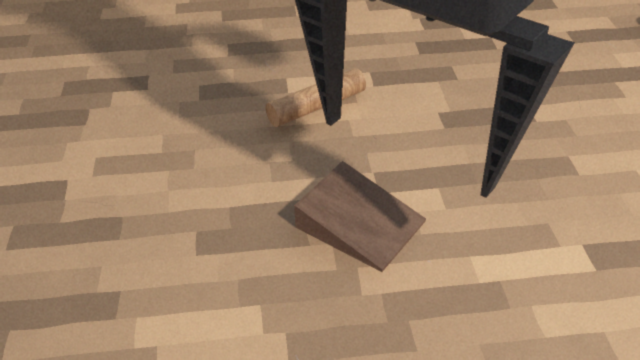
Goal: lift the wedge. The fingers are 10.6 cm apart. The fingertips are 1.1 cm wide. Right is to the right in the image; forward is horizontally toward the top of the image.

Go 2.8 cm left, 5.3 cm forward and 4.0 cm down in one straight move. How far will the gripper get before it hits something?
All the way
